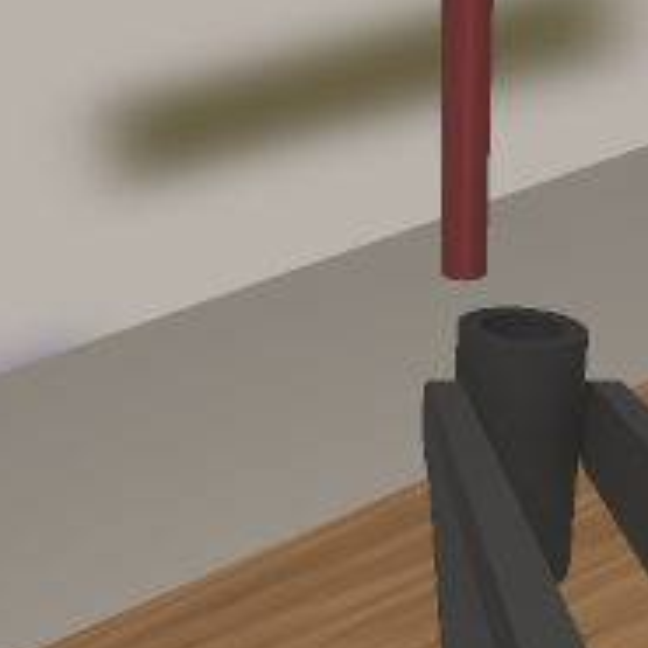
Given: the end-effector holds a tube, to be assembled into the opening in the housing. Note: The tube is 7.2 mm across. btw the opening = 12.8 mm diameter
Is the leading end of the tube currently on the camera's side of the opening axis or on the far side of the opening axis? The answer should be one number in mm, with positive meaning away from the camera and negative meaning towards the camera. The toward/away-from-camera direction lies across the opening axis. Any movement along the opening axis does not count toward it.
+2.5
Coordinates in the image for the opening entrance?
x=521, y=326
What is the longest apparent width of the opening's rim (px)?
84 px
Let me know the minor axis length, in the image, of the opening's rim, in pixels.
26 px
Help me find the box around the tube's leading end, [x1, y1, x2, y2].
[440, 264, 486, 281]
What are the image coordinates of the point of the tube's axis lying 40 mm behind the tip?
x=467, y=12
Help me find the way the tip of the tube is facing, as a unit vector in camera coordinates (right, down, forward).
[0.05, 0.94, 0.34]
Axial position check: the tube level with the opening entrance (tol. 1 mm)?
no
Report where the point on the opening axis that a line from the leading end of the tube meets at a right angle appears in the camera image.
x=524, y=280
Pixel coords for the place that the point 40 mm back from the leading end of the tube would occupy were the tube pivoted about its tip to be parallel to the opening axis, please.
x=474, y=11
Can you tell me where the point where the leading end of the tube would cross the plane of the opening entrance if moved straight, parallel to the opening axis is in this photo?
x=461, y=317
